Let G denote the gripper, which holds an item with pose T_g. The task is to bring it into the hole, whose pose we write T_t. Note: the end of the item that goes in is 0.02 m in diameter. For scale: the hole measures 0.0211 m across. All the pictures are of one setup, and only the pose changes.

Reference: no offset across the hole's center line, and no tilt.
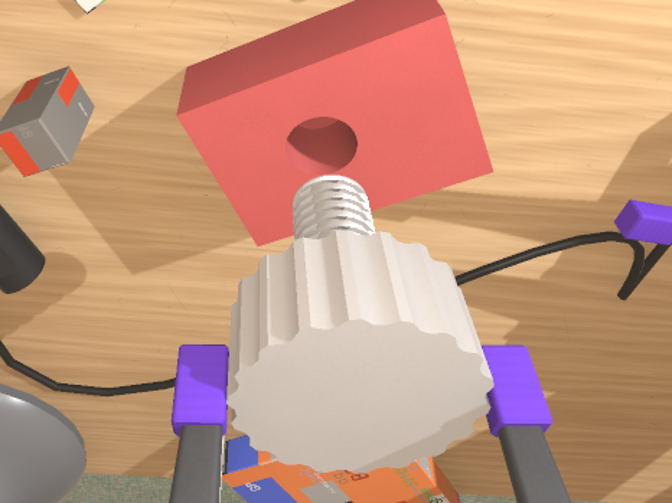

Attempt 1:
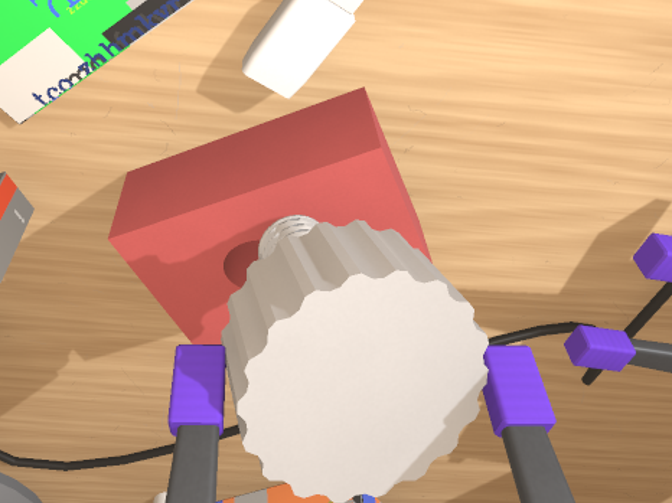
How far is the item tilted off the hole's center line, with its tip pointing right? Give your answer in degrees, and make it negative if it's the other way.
-12
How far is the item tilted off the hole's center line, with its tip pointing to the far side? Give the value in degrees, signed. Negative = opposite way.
18
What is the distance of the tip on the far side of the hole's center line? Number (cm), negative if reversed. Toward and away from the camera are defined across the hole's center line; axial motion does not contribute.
-1.2
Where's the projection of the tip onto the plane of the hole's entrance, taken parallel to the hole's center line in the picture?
(292, 236)

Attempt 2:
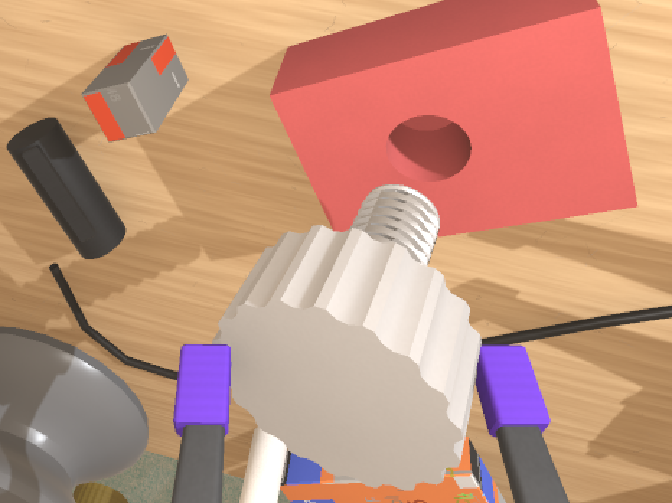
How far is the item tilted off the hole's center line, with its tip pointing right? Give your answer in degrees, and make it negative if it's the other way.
14
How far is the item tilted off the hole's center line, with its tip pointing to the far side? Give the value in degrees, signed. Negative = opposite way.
2
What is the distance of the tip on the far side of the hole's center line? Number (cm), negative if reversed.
1.1
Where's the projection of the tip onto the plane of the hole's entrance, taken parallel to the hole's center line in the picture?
(402, 183)
